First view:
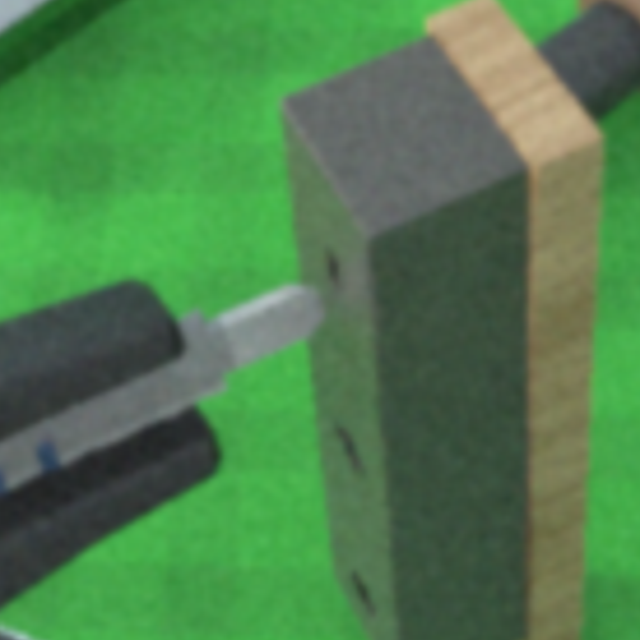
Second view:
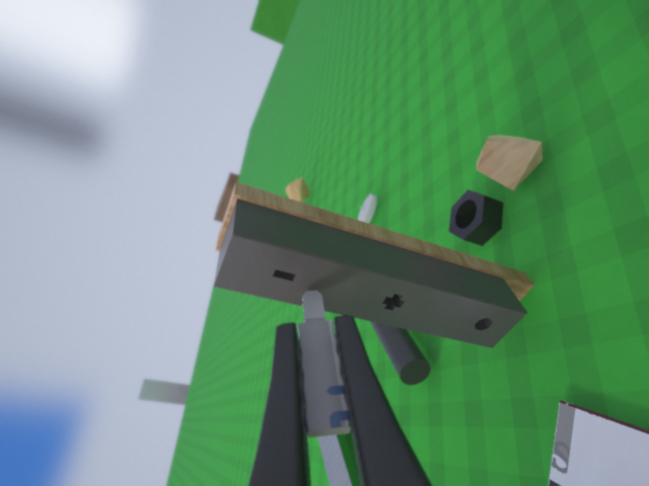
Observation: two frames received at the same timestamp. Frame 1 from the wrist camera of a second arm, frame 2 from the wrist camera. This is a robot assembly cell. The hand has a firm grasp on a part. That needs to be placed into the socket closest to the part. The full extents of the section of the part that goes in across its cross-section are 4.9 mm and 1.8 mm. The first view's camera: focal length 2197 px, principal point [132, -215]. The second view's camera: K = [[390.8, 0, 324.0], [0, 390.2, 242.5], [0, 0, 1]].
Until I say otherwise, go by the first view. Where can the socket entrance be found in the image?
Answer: [333, 270]
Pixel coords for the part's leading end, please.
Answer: [319, 301]
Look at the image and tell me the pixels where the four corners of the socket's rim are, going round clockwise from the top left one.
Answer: [325, 244], [337, 262], [340, 296], [329, 277]
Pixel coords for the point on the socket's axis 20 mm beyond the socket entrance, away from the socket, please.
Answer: [133, 359]
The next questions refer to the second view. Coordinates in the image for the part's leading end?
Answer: [311, 292]
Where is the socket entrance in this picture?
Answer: [284, 275]
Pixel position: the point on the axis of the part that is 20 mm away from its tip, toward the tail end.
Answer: [319, 356]
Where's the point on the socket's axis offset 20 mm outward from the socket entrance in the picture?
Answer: [287, 340]
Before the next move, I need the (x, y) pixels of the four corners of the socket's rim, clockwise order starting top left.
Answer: [275, 269], [296, 274], [292, 281], [272, 276]
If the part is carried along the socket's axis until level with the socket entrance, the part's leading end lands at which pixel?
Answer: [311, 290]
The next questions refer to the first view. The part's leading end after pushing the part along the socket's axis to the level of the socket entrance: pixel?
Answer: [324, 299]
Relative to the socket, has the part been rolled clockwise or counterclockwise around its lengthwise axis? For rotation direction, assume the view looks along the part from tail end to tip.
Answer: counterclockwise
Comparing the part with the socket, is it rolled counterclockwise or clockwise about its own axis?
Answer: counterclockwise
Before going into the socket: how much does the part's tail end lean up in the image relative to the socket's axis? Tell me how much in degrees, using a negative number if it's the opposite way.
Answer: 0.0
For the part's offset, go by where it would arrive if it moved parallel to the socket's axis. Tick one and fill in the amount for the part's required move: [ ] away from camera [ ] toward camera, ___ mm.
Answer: Toward camera, 8.4 mm
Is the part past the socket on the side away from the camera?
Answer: Yes
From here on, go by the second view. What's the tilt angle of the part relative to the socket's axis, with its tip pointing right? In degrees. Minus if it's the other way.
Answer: 0.0
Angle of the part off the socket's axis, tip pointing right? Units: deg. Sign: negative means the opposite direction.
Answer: 0.0
